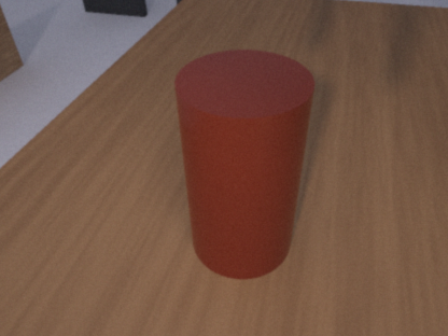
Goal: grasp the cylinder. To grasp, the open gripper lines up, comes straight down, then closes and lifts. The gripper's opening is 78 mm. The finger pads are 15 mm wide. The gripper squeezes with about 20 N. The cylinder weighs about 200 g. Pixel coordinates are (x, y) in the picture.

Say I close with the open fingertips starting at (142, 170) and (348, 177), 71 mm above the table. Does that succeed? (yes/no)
no
